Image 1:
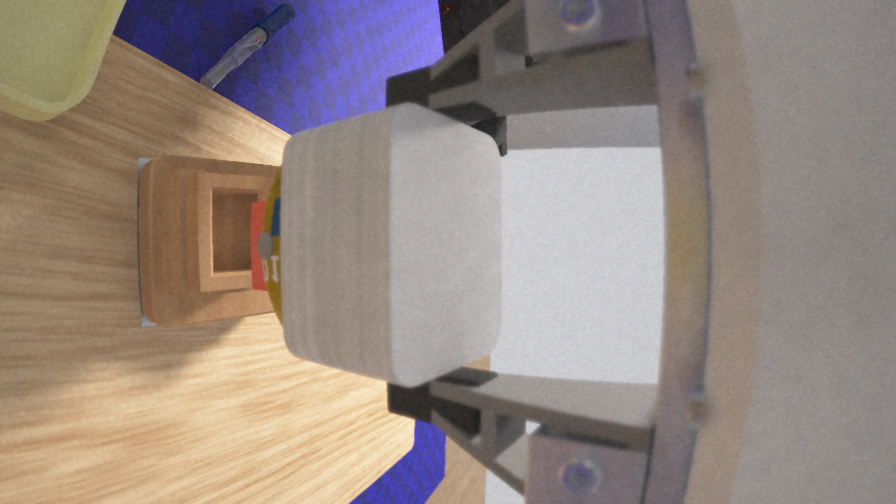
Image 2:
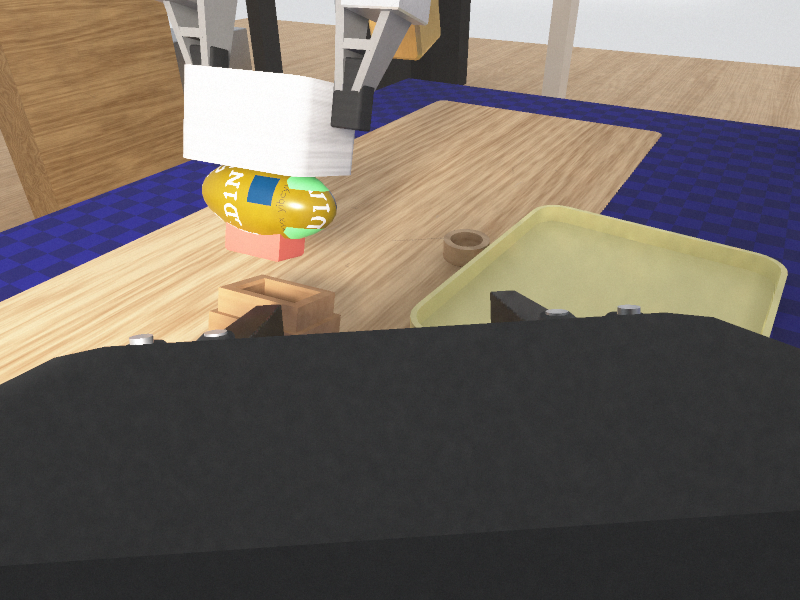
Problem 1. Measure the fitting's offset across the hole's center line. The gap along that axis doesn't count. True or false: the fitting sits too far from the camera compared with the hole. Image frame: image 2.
False
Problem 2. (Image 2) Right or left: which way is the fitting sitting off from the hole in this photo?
left
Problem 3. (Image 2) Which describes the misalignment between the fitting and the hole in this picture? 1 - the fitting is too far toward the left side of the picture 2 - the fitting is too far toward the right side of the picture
1
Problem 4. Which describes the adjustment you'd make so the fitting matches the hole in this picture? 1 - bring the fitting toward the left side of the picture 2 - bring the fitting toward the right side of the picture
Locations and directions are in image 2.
2
